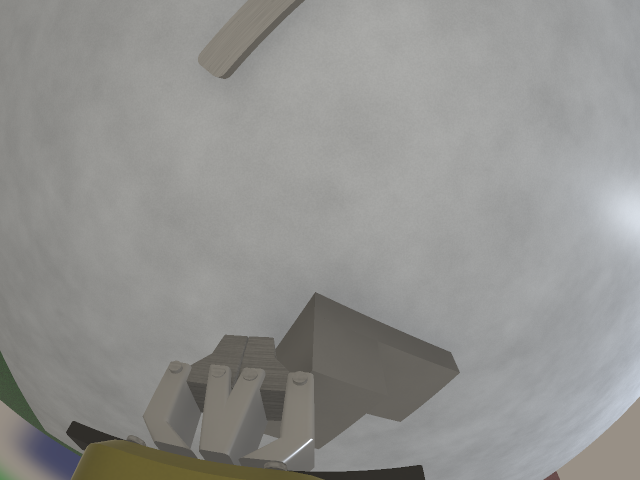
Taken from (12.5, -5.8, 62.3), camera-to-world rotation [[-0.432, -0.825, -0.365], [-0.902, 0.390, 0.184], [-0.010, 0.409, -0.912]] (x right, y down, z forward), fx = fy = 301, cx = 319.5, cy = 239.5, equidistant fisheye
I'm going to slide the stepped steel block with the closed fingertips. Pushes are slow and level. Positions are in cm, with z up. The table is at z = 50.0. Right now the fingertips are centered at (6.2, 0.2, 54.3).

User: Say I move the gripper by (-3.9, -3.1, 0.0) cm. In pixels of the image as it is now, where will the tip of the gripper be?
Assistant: (363, 389)

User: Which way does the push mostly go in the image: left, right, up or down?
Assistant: right

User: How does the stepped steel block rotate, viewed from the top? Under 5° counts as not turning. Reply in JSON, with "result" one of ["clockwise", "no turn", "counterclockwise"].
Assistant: {"result": "clockwise"}
